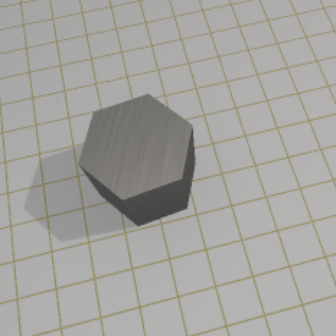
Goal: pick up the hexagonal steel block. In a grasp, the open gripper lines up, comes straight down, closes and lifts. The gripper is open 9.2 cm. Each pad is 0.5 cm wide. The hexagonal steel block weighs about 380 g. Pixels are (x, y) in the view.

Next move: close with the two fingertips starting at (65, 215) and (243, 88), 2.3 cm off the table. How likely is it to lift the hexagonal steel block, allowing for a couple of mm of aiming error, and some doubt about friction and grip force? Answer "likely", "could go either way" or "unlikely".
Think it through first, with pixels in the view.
Way in: clear.
The fingers overlap it by 1.2 cm from their tips.
Width at the pads: 4.1 cm
Once gripped, the pads press on it about 10° from head-on.
Weight: about 380 g
Center of mass: (143, 163), 0.2 cm horizontally from the middle of where it's gripped
The pads can hold that.
Answer: likely
